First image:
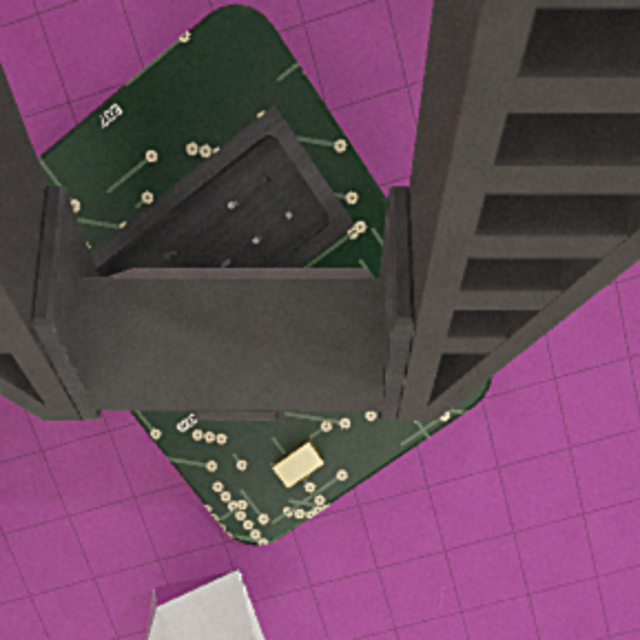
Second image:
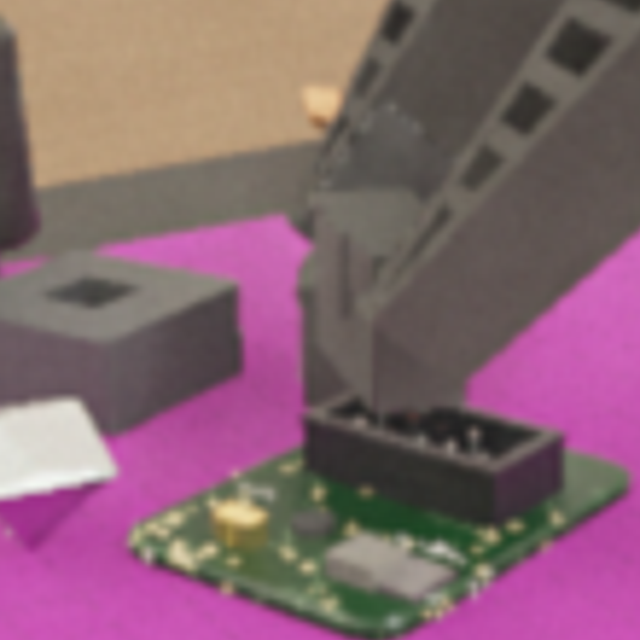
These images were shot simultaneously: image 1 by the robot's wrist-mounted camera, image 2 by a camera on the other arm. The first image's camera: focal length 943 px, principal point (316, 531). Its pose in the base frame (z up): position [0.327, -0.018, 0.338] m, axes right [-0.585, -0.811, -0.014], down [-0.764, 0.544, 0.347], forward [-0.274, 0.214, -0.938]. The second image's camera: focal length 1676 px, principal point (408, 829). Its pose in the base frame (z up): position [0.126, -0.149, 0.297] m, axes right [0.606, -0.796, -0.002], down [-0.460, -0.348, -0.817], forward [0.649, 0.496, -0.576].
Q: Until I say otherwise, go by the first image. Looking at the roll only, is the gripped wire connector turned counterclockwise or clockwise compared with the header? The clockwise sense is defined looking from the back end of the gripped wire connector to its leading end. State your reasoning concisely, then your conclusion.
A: Across its leading end, its midline runs from (130, 322) to (371, 322)
Matched to the header, that would run from (157, 391) to (349, 249)
So it's rolled about 36° clockwise
Answer: Clockwise
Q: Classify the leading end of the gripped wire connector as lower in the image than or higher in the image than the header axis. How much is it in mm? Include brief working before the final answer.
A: Leading end at (250, 322), header at (209, 248)
Gap along the axis ≈ 11.5 mm
Pushed straight in, it lands at (257, 311)
Its miss has a component of 62.8 px down in the image
Scale that way ≈ 7.03 px/mm
Offset = 62.8 / 7.03 = 8.9 mm
Answer: Lower, 8.9 mm
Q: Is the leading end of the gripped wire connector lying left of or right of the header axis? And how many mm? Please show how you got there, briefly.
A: Leading end at (250, 322), header at (209, 248)
Gap along the axis ≈ 11.5 mm
Pushed straight in, it lands at (257, 311)
Its miss has a component of 45.7 px right
Scale that way ≈ 6.81 px/mm
Offset = 45.7 / 6.81 = 6.7 mm
Answer: Right, 6.7 mm
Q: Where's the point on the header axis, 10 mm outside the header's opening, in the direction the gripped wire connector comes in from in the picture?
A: (200, 253)
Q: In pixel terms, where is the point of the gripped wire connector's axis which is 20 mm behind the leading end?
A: (235, 343)
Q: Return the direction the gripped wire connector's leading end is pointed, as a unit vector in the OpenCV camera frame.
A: [0.03, -0.33, 0.94]
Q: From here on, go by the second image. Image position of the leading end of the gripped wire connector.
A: (389, 372)
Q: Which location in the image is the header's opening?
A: (431, 422)
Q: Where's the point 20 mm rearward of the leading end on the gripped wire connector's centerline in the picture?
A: (389, 236)
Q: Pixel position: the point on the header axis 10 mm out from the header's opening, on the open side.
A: (432, 361)
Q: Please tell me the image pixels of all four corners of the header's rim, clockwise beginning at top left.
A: (320, 413), (378, 386), (546, 432), (491, 463)
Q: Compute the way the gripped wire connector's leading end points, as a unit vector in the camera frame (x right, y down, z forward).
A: [-0.01, 0.83, 0.56]
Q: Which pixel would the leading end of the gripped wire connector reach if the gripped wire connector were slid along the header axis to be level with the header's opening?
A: (389, 444)
